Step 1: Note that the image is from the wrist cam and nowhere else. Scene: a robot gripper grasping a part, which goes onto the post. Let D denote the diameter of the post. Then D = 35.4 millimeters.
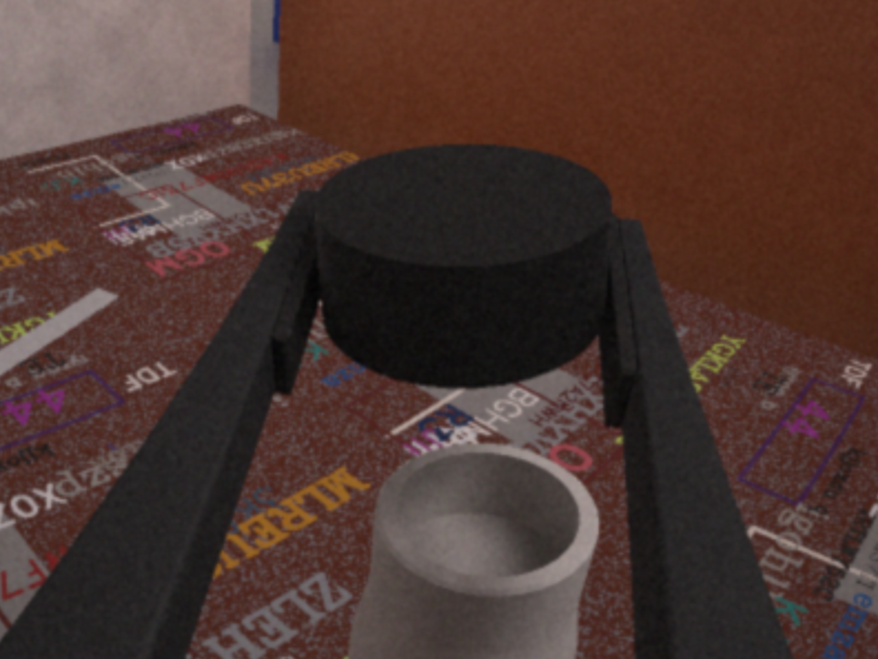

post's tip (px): (488, 510)
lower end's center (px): (463, 308)
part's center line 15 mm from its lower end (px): (463, 216)
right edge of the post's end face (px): (595, 520)
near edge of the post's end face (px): (478, 588)
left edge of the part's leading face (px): (326, 300)
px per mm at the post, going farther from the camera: 4.3
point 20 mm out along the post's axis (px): (504, 415)
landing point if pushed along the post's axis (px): (443, 474)

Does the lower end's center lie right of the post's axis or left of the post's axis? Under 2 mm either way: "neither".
left

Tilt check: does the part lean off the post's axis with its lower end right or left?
right

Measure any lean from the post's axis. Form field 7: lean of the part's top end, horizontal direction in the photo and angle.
Left, 5.2°

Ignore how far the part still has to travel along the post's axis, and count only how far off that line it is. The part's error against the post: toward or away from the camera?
Away
